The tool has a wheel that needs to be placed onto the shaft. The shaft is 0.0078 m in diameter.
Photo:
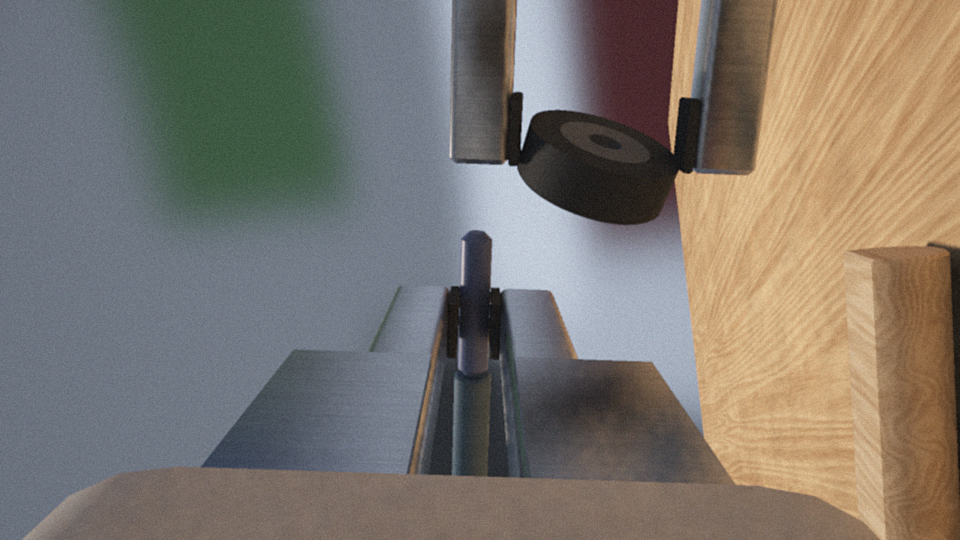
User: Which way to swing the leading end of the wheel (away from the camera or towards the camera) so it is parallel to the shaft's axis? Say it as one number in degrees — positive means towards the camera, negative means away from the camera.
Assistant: 15
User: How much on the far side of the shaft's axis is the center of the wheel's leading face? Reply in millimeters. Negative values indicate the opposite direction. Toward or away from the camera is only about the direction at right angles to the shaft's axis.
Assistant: -1.0
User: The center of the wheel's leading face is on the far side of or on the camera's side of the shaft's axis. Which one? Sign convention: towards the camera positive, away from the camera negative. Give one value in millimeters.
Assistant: 1.0
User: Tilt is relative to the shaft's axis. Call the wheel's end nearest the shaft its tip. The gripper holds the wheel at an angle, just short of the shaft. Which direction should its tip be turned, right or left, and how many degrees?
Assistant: Right, 14 degrees
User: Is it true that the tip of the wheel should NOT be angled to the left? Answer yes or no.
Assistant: yes
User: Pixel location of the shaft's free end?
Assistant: (476, 231)
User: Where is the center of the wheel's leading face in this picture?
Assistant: (588, 188)
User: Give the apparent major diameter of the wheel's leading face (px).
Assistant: 150
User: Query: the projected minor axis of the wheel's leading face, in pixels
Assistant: 56
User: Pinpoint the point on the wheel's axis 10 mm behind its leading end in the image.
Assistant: (602, 149)
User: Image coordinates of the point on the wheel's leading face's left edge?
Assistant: (516, 168)
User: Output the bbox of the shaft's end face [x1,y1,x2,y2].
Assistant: [468, 230, 485, 233]
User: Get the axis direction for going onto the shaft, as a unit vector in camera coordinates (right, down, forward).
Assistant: [-0.03, 0.96, 0.27]
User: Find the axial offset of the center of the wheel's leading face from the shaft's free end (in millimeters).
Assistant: 12.1
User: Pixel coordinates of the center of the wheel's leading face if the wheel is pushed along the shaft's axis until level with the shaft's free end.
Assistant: (584, 237)
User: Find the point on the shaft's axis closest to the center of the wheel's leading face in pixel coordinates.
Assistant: (478, 182)
